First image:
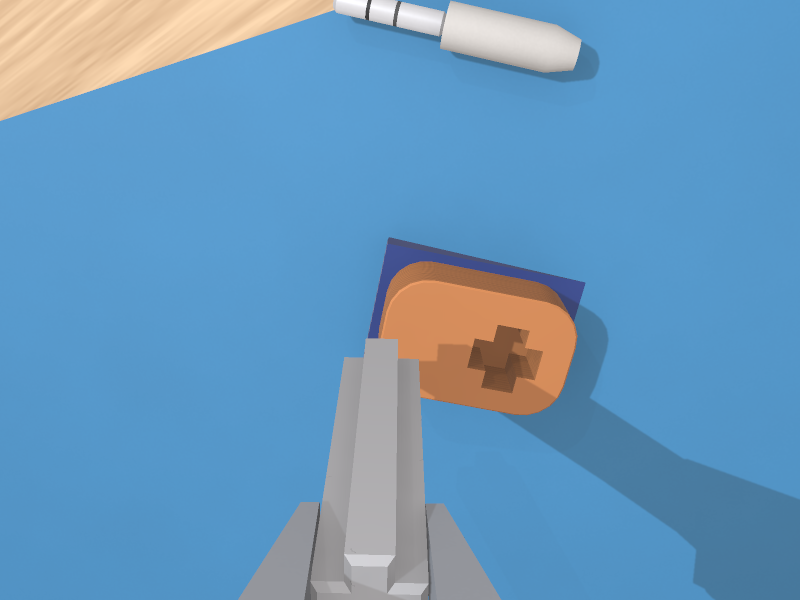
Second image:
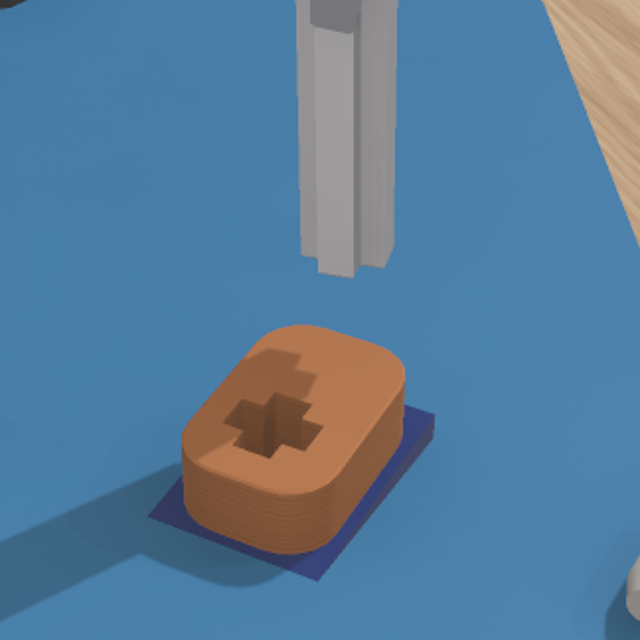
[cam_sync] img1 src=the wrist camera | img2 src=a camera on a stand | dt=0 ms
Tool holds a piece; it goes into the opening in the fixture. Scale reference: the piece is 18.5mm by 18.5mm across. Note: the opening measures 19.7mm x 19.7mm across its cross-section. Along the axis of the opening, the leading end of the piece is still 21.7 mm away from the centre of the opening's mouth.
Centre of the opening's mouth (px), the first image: (505, 359)
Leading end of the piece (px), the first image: (381, 370)
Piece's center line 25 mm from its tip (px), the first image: (378, 421)
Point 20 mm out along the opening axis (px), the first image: (515, 392)
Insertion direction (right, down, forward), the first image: [-0.01, -0.35, 0.94]
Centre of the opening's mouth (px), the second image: (272, 424)
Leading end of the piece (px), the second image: (347, 255)
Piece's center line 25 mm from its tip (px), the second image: (347, 157)
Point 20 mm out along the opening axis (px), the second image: (272, 351)
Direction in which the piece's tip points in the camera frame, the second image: [0.08, 0.79, 0.60]
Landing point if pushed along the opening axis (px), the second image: (345, 334)
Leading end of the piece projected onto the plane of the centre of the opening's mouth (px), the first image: (382, 336)
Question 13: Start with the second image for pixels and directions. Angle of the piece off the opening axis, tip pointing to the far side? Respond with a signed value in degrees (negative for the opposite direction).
-1
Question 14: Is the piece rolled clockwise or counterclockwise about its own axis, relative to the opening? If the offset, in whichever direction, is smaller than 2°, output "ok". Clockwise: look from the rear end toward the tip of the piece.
Counterclockwise
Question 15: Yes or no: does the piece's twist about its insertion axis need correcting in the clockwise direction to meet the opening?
Yes
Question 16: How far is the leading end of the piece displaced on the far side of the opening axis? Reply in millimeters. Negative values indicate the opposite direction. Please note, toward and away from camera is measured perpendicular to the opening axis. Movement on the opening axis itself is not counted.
31.4
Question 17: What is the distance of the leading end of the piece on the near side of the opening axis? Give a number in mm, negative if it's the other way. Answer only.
-31.4
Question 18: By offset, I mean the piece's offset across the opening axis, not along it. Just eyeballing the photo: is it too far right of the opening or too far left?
It's too far right.
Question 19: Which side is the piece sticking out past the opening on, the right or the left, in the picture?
right
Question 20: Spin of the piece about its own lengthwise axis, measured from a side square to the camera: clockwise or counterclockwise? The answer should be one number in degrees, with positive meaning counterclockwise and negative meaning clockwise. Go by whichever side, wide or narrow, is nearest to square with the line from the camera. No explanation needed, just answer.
-16
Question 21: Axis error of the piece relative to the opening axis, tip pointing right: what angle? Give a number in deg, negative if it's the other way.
1
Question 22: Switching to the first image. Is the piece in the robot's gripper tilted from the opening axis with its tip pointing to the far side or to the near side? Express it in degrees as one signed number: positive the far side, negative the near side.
-1
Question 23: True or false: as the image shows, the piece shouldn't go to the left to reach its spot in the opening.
True
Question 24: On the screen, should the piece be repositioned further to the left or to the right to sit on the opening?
It should be repositioned further to the right.
